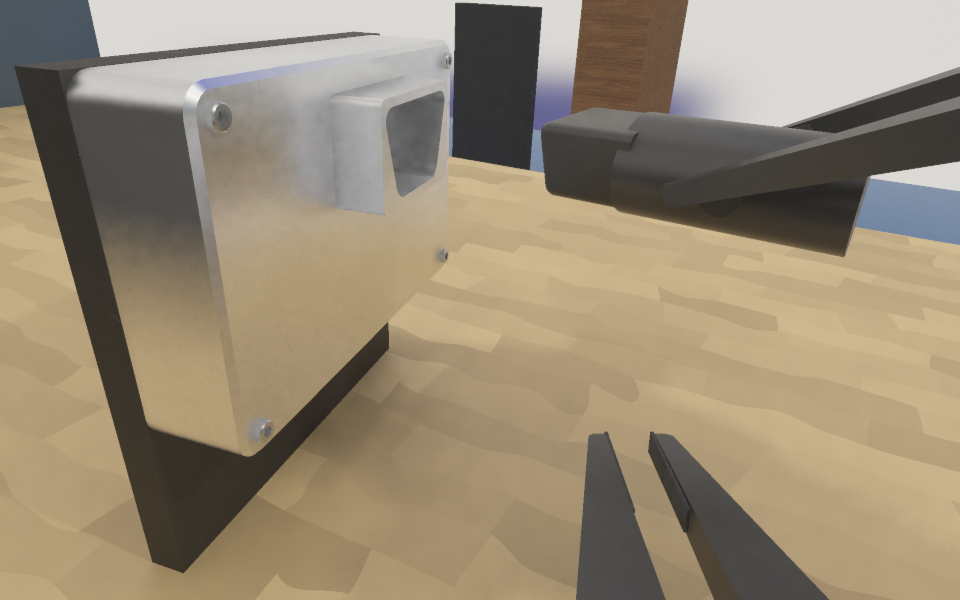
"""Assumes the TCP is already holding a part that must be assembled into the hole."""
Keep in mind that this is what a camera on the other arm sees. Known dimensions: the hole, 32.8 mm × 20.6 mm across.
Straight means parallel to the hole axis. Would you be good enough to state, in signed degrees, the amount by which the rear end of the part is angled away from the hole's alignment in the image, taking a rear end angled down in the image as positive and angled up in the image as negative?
+2.3°

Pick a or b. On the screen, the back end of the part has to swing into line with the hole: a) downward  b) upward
b

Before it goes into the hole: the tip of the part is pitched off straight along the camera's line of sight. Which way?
Away from the lens

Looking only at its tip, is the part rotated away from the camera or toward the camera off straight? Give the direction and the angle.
Away from the camera, 15.0°

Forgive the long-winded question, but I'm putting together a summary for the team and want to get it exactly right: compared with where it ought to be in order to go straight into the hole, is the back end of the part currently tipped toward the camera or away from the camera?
Toward

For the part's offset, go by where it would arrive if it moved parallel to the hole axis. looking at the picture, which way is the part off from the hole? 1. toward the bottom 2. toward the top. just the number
2

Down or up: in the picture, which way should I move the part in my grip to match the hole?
down

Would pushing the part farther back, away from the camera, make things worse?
Yes
